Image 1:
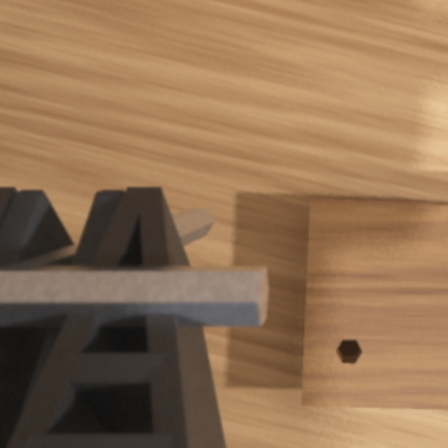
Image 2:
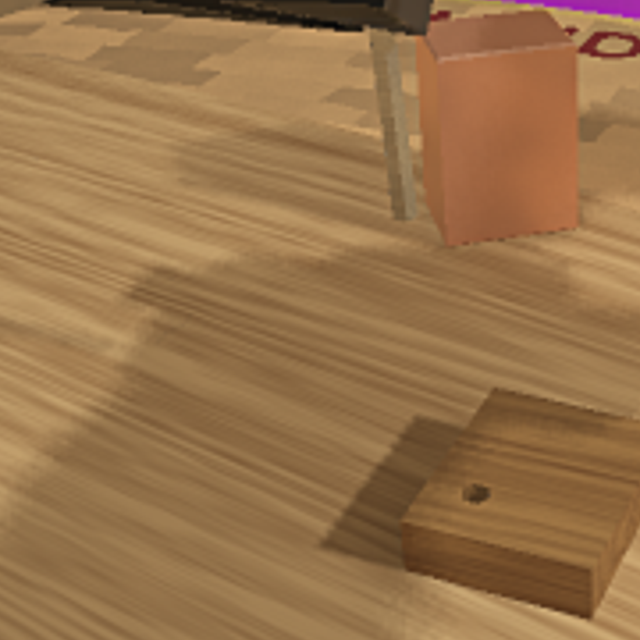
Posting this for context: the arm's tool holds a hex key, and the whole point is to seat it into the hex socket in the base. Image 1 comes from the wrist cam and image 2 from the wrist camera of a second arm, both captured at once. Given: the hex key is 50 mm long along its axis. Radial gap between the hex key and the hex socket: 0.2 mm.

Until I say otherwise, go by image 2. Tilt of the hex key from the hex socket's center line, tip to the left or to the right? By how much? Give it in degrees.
3° right

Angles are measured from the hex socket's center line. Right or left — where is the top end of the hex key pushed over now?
It is pushed over to the left.

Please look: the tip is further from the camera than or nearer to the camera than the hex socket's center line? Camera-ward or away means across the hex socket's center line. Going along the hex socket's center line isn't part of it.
Further

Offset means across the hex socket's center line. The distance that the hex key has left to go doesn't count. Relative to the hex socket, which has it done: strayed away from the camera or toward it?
away

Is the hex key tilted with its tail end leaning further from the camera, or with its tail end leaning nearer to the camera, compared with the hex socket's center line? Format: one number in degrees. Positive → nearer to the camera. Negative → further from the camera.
1

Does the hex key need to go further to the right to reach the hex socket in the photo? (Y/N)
Y

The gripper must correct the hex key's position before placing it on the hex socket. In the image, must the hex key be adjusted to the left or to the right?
To the right
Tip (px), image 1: (199, 221)
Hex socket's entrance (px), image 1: (349, 351)
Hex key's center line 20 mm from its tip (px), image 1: (149, 241)
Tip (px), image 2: (405, 216)
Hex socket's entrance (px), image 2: (476, 493)
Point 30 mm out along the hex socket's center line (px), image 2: (468, 317)
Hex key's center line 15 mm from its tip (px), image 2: (394, 126)
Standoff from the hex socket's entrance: 0.0294 m
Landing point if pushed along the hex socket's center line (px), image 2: (417, 378)
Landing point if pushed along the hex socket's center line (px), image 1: (237, 209)

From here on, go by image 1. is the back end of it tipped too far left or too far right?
left

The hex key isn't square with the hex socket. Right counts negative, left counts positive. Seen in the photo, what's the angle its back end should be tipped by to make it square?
-2°

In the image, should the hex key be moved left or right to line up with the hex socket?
Right

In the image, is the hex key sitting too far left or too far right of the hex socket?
Left
